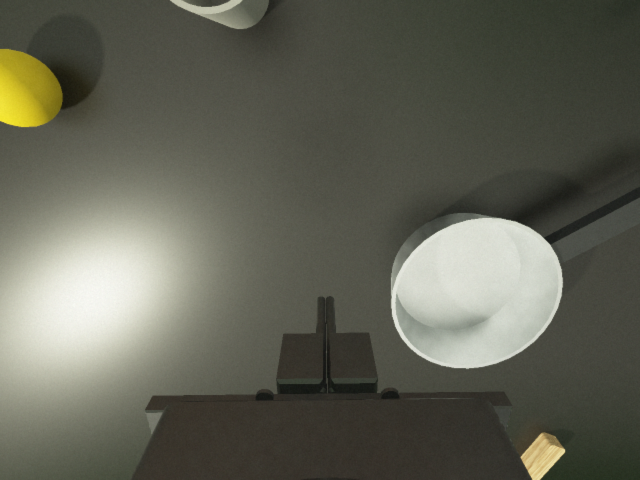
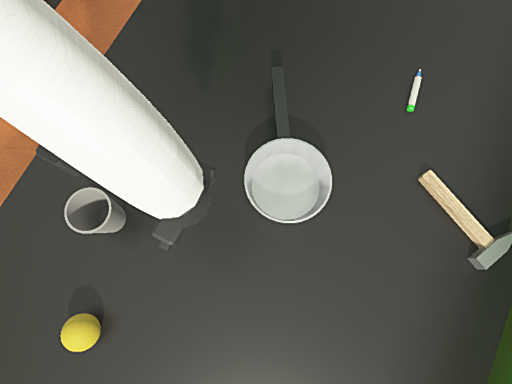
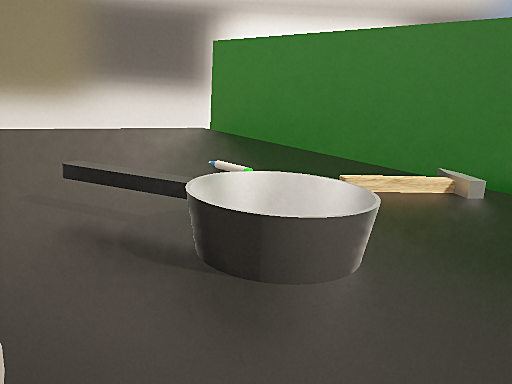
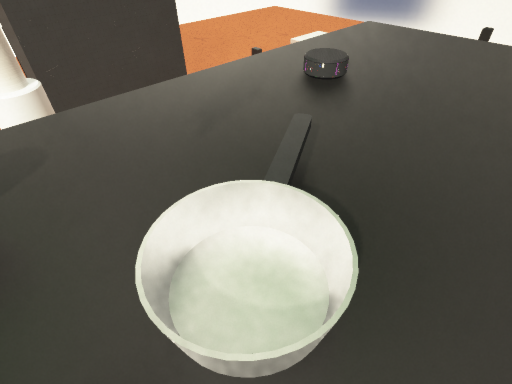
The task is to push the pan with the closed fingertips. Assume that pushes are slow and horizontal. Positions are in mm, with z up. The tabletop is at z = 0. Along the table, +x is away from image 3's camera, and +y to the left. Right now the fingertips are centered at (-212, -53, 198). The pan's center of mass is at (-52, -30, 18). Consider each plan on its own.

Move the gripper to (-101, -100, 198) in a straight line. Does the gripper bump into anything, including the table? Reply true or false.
false

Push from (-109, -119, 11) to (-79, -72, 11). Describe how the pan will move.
It slides along with almost no turn.

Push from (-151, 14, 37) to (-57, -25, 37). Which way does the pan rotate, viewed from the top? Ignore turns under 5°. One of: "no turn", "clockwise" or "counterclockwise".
no turn

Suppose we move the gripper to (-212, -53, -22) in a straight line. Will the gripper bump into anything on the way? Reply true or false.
true

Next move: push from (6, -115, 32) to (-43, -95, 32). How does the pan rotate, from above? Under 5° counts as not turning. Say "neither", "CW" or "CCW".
CW

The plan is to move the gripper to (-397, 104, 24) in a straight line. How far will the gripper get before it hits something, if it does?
About 184 mm

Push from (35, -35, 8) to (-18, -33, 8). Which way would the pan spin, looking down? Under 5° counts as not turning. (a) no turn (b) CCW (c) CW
a

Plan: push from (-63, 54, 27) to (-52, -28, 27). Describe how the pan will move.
It slides along with almost no turn.
